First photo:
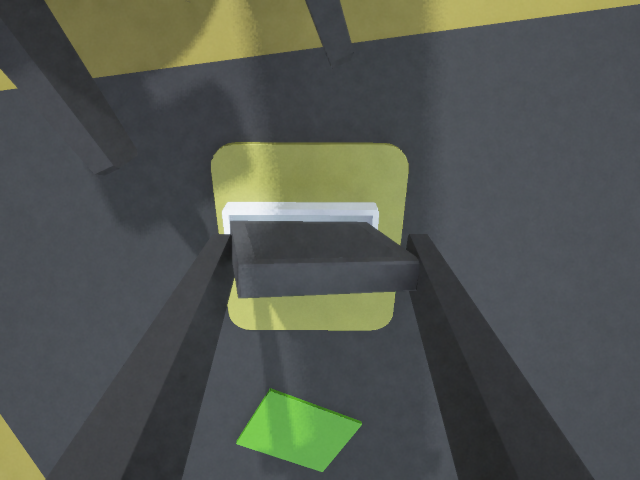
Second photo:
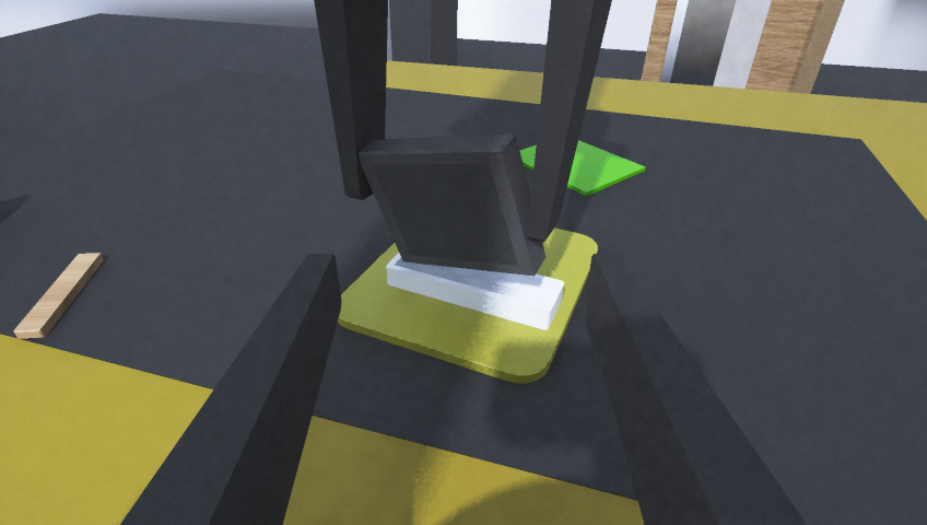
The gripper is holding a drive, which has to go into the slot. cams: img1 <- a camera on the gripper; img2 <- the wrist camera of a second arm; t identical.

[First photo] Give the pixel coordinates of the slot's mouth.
[300, 231]
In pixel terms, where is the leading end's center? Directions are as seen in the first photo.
[300, 232]
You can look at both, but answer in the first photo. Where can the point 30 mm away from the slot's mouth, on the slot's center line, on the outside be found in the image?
[297, 263]
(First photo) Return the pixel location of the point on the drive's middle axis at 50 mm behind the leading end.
[333, 277]
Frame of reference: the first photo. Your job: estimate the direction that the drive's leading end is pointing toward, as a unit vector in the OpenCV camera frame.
[-0.26, -0.30, 0.92]
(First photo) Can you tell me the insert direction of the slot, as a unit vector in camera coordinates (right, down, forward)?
[0.00, -0.45, 0.89]
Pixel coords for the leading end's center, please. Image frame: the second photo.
[471, 261]
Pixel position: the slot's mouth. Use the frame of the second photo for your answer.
[473, 274]
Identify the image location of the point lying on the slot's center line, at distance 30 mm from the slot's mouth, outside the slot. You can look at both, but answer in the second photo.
[475, 209]
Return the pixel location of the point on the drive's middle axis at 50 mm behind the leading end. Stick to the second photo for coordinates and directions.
[432, 149]
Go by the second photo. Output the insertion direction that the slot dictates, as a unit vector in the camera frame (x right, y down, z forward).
[-0.02, 0.82, 0.57]
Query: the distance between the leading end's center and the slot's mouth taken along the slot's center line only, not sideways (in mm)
8.2 mm
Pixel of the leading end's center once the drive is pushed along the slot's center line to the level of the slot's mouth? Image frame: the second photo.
[470, 277]
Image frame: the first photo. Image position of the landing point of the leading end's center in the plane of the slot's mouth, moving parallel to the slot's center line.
[301, 225]
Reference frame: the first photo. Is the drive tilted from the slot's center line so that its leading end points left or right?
Left
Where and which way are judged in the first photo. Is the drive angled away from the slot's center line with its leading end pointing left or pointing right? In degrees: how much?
Left, 14°
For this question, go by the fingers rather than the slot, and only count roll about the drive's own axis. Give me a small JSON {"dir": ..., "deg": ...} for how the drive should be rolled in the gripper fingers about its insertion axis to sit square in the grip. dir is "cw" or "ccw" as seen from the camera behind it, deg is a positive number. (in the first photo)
{"dir": "ccw", "deg": 5}
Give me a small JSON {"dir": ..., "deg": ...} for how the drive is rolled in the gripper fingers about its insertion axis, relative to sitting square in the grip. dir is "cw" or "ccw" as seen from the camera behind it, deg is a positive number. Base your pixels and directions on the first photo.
{"dir": "cw", "deg": 5}
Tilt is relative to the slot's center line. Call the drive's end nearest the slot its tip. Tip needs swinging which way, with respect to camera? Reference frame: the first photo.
Toward the camera.
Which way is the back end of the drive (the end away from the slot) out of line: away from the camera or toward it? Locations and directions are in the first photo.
Toward it
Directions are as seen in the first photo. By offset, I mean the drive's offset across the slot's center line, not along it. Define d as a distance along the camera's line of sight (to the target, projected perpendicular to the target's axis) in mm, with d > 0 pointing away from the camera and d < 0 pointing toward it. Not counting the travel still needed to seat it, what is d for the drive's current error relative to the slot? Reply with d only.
-3.0
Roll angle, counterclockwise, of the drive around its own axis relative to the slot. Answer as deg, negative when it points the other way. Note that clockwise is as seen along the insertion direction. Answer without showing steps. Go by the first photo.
-6
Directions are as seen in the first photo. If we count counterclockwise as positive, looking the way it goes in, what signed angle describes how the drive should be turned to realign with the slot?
6°
